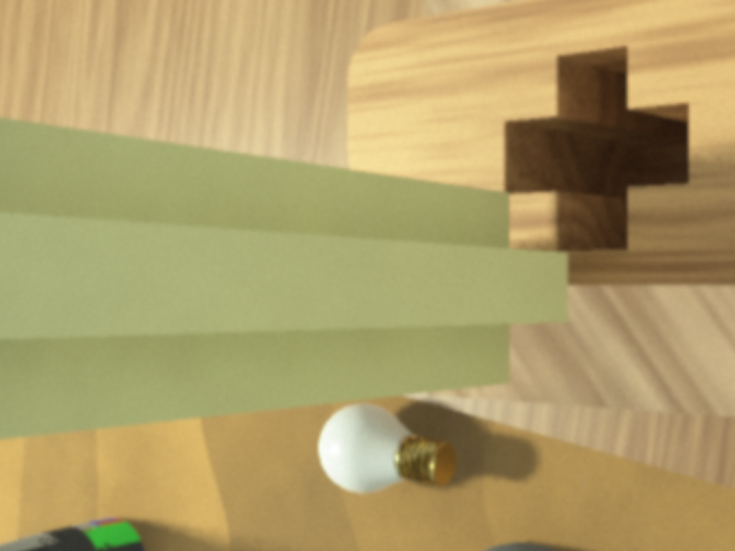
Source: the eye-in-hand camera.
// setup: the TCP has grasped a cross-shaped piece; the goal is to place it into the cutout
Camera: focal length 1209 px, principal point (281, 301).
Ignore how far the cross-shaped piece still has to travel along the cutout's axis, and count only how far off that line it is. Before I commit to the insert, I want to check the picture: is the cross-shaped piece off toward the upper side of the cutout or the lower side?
It's off toward the lower side in the picture.
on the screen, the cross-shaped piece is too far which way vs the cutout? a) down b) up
a
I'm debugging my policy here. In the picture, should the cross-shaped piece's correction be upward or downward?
Upward
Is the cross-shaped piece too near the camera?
No
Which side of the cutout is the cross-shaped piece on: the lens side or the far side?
the far side
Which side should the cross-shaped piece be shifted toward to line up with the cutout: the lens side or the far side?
the lens side
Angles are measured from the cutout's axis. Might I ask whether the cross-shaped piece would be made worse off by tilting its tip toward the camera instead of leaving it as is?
No
